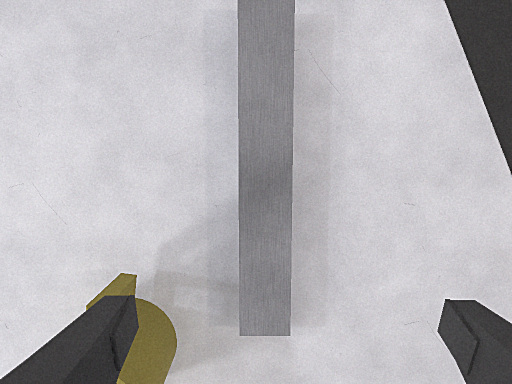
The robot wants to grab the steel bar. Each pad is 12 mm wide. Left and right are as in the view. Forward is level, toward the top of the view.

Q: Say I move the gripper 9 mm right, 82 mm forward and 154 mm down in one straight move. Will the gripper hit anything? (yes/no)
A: no

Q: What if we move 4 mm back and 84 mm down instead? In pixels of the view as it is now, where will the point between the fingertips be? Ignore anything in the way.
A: (274, 248)

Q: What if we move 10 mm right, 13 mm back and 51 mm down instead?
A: (301, 287)

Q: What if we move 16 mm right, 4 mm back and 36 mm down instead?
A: (321, 280)

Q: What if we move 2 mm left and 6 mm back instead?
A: (281, 331)
